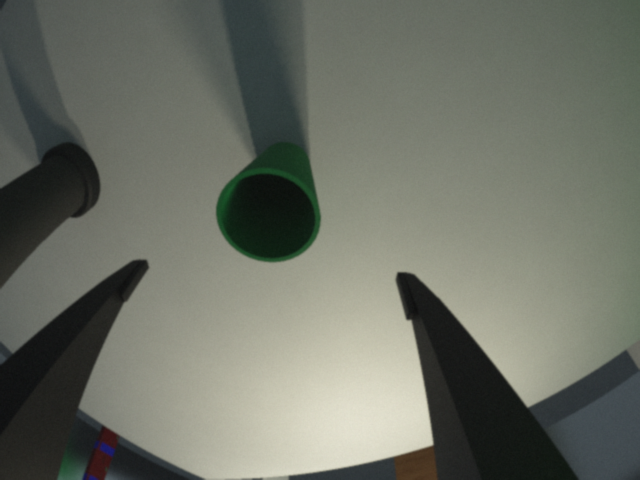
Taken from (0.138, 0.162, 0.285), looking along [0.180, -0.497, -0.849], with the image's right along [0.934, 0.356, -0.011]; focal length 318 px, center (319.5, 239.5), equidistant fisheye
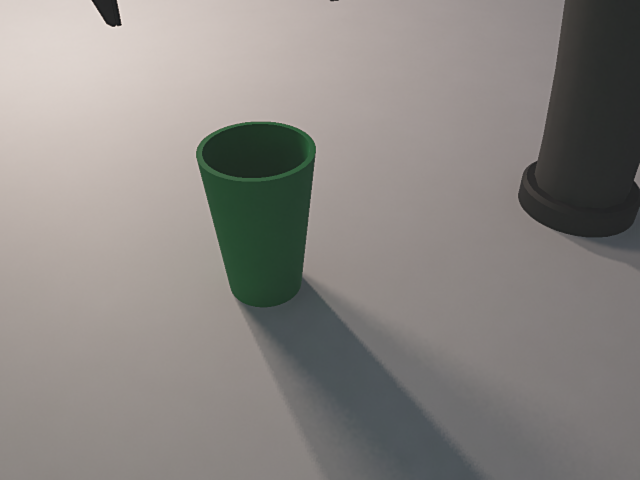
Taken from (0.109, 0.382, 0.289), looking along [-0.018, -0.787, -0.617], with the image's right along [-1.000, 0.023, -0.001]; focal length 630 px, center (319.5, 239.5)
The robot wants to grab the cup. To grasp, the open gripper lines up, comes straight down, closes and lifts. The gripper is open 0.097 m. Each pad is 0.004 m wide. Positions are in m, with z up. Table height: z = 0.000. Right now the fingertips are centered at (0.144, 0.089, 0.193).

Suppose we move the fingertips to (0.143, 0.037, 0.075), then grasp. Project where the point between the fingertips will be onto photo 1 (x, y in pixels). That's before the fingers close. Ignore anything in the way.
(270, 226)

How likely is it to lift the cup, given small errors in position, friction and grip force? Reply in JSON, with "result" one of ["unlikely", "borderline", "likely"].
{"result": "borderline"}

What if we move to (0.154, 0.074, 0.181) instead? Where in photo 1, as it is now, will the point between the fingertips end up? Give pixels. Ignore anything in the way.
(283, 286)

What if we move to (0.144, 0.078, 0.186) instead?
(261, 278)
